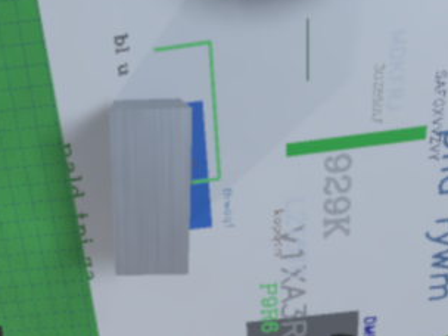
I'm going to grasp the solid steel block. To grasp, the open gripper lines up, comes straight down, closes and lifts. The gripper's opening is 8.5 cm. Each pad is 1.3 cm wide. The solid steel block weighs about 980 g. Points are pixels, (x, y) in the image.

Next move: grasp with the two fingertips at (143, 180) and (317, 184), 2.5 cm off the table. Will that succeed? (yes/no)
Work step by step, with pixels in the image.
Way in: a finger hits the solid steel block at (141, 206).
Answer: no
